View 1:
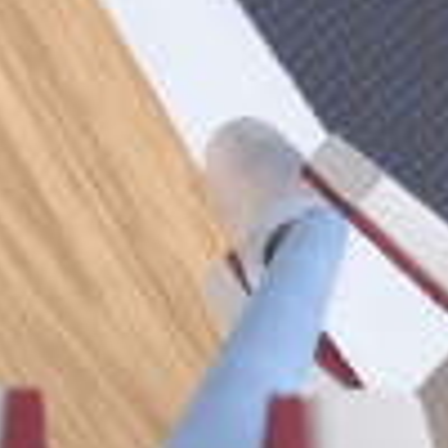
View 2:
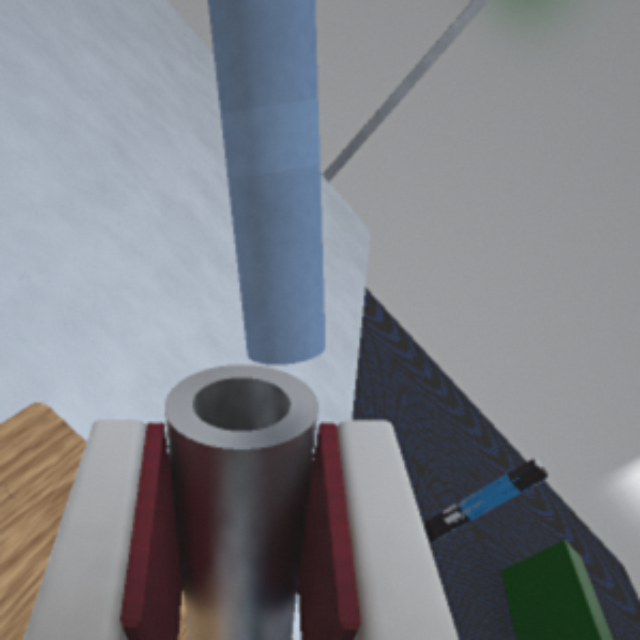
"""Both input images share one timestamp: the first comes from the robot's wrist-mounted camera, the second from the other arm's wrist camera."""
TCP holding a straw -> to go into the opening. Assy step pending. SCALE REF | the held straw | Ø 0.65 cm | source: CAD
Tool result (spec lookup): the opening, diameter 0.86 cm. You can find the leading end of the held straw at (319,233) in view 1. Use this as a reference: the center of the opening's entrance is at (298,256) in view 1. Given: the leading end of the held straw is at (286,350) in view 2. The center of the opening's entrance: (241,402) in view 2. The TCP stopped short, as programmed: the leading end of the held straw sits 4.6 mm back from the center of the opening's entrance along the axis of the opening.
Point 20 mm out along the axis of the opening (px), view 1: (318,290)
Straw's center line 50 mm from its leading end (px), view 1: (275,336)
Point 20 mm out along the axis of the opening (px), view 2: (243,132)
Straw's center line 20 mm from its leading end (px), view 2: (264,41)
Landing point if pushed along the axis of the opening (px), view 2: (283,397)
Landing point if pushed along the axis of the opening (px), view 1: (315,227)

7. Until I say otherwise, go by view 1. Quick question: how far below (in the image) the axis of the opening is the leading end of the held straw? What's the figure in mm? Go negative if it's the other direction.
-3.4

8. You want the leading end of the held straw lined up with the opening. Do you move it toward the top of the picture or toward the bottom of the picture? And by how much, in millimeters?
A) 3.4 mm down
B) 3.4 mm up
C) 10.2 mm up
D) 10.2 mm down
A

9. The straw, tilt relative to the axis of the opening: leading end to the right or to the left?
Right

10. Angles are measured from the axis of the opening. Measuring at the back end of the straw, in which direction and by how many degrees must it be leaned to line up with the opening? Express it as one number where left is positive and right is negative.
-11°

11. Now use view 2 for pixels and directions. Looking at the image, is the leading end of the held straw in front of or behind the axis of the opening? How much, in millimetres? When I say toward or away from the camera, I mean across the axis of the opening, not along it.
Behind, 1.0 mm

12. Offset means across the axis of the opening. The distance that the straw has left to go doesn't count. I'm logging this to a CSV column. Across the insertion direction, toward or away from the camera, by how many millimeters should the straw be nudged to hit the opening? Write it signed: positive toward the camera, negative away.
1.0
